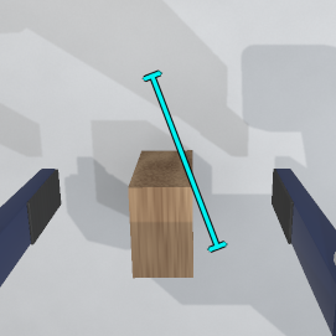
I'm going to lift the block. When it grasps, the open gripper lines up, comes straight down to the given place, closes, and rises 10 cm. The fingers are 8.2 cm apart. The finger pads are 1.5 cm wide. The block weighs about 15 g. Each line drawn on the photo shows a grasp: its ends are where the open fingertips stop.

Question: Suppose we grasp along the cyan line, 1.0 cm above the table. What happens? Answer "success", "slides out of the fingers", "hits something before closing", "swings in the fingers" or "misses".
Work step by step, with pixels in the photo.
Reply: Open fingertips: (152, 75) and (217, 246)
Way in: clear.
The fingers overlap it by 1.9 cm from their tips.
They meet a corner or a slope.
That's too steep for friction to hold.
Answer: slides out of the fingers
